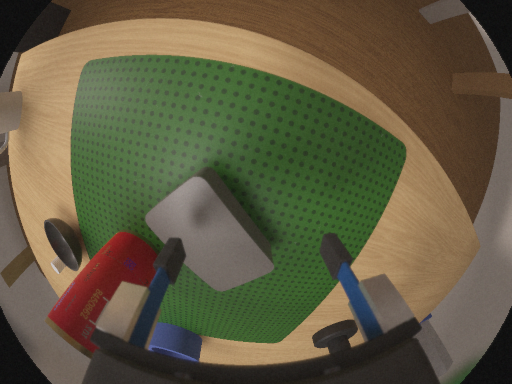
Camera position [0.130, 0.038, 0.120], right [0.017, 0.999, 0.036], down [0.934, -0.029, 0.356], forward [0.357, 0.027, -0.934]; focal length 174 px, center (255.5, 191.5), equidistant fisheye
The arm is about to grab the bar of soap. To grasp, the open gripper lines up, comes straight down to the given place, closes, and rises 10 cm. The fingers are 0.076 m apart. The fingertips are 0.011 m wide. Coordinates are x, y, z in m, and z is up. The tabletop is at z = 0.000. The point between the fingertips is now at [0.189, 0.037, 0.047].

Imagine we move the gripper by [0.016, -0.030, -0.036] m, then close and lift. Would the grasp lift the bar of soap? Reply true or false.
true

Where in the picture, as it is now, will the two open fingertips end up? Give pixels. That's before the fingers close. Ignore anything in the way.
[167, 233] and [262, 234]
